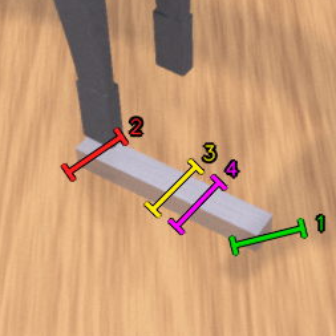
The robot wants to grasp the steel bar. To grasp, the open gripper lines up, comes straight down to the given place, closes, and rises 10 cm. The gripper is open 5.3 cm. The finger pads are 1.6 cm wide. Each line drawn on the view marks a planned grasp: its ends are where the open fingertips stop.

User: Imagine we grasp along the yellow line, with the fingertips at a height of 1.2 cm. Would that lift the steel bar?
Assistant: Yes
